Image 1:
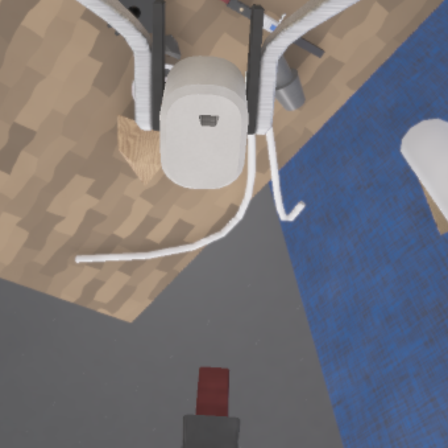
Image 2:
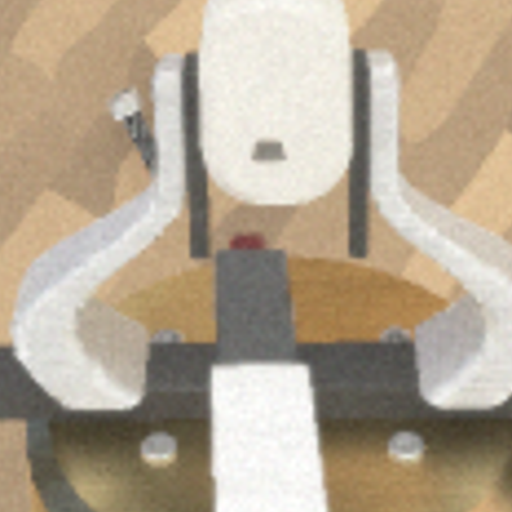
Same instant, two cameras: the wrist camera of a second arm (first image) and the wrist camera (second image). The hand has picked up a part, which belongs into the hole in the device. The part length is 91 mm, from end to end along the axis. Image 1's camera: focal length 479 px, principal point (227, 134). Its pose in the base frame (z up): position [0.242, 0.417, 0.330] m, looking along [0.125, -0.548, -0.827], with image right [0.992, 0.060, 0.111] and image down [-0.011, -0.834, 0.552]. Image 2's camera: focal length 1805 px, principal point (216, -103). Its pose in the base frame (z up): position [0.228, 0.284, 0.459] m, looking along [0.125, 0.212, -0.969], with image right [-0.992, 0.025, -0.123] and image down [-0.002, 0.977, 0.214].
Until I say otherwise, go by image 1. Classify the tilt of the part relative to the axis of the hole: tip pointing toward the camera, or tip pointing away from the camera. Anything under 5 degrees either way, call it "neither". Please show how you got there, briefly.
If it were straight, the part would be seen about 59° from end-on
It's seen about 57° from end-on
Its tail end leans 59 - 57 = 2° toward the camera, so its tip points away from the camera
So: neither
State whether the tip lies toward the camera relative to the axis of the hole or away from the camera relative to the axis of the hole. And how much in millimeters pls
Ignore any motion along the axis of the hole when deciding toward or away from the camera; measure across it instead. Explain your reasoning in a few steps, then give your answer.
Image 1: tip at (214, 372), hole at (208, 120)
Image 2: tip at (247, 245), hole at (268, 151)
Let g be the gap along the axis, d the offset away from image 1's camera, and s the offset to the right in image 1
s ≈ 1.4 mm
In image 1 it looks 34.0 mm out along the axis: 0.52 g + 0.86 d - 0.01 s = 34.0
In image 2 it looks 9.1 mm out along the axis: 0.36 g - 0.93 d + 0.06 s = 9.1
Solving: g = 49.7 mm, d = 9.5 mm
So: away, 9.5 mm
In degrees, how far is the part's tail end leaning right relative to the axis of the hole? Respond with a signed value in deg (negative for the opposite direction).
-3
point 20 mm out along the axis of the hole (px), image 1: (207, 179)
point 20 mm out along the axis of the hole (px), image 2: (268, 213)
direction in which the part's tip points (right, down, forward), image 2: [-0.02, -0.26, 0.96]
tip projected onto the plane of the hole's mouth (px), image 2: (254, 79)
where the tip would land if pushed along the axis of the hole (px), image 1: (214, 157)
